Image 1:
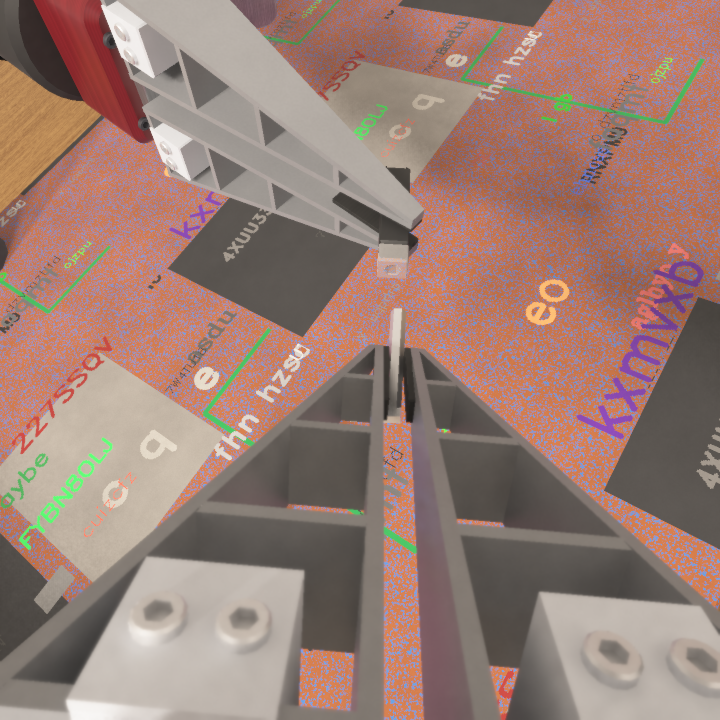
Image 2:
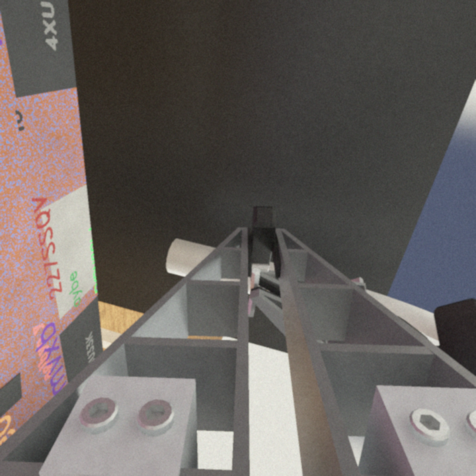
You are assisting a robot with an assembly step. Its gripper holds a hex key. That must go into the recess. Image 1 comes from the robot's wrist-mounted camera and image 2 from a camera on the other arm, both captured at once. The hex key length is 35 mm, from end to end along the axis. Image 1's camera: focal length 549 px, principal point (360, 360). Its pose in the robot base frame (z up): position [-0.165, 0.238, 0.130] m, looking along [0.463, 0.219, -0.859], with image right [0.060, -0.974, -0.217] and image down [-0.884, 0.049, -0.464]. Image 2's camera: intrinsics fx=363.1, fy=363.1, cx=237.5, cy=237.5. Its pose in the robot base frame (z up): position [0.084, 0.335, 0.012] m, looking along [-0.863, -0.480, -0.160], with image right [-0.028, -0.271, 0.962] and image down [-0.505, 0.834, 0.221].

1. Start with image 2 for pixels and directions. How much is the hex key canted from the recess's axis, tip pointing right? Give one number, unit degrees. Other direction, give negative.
0
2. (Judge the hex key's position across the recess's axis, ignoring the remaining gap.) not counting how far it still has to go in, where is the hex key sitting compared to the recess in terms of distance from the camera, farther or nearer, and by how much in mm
farther, 2.2 mm
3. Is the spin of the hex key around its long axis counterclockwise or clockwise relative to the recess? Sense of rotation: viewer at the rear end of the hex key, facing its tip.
counterclockwise
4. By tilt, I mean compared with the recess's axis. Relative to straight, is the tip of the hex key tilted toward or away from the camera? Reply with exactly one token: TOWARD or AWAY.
AWAY
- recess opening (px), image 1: (392, 270)
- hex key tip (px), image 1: (398, 311)
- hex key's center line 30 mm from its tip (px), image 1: (392, 406)
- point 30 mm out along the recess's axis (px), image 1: (389, 358)
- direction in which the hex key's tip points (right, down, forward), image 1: [0.08, -0.90, 0.44]
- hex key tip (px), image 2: (255, 270)
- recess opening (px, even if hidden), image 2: (259, 262)
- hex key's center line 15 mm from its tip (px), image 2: (254, 283)
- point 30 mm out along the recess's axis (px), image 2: (256, 287)
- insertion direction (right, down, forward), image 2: [0.00, -0.50, -0.87]
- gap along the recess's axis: 0.0138 m
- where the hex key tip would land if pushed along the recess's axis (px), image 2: (257, 257)
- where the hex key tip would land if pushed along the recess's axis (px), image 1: (399, 272)
